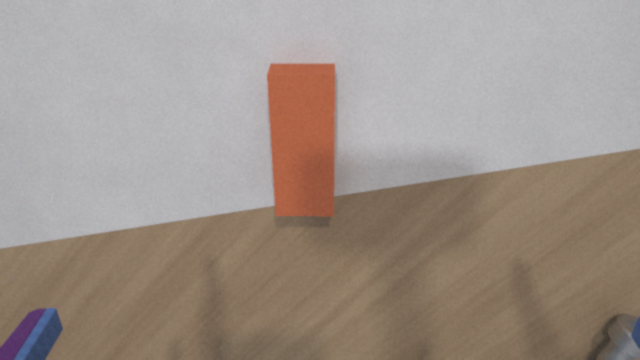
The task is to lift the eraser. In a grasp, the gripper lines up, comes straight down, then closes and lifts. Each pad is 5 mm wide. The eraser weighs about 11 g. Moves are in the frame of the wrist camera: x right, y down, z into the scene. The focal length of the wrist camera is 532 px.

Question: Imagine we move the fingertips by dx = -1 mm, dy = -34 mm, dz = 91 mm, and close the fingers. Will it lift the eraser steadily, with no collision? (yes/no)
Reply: yes
